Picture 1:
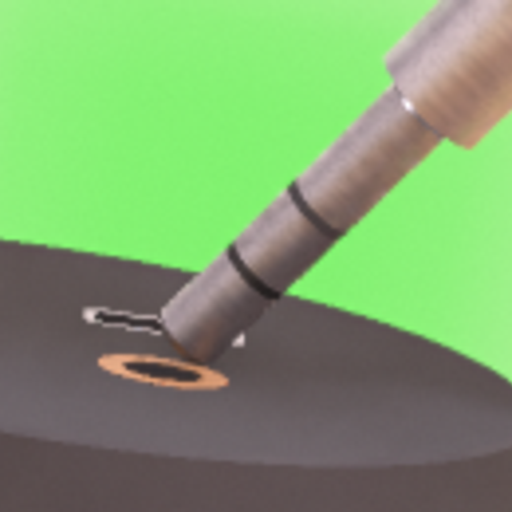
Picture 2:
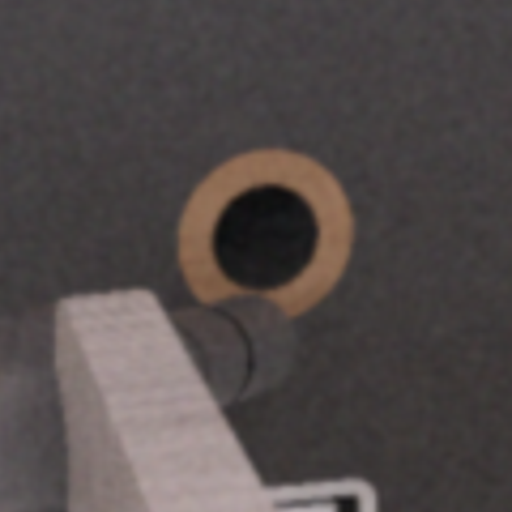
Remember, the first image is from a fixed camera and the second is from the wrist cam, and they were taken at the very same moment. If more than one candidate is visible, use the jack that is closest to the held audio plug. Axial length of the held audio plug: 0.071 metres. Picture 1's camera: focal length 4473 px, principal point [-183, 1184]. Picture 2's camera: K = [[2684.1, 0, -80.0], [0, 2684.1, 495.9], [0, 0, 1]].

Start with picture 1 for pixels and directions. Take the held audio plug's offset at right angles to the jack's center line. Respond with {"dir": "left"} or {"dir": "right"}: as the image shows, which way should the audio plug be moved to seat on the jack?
{"dir": "left"}

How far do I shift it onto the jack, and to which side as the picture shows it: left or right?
1.1 mm to the left

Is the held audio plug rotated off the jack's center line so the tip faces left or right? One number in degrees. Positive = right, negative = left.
-34

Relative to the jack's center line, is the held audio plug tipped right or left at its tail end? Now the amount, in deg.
34° right

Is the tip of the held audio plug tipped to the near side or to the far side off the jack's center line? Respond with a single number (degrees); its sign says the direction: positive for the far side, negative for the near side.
12

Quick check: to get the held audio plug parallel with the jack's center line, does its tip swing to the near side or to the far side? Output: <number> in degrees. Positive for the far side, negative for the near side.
-12

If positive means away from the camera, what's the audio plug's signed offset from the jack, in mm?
+6.3 mm
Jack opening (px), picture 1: [162, 371]
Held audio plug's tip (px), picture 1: [180, 343]
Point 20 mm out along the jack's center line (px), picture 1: [203, 136]
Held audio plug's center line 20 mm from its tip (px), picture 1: [344, 184]
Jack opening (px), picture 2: [265, 237]
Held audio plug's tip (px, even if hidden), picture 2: [253, 341]
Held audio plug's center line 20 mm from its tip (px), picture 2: [135, 380]
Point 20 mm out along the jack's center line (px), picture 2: [361, 326]
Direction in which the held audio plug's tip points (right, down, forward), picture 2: [0.44, -0.16, 0.88]
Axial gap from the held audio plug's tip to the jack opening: 1.4 mm
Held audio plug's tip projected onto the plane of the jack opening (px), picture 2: [247, 335]
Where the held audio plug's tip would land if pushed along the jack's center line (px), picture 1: [177, 359]

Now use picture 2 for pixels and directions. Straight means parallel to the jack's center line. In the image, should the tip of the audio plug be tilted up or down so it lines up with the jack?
up
